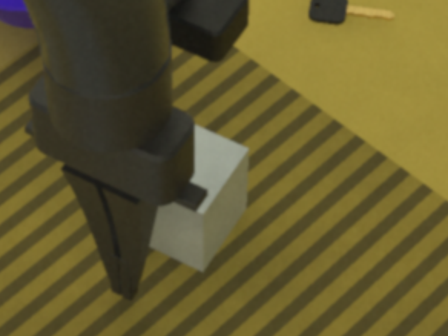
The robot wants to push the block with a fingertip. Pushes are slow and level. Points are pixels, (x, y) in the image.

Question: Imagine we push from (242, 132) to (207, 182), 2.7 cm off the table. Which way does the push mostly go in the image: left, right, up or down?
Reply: down

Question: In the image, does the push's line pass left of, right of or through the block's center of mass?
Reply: Through it

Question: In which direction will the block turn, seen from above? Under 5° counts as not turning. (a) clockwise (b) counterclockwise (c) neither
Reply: c
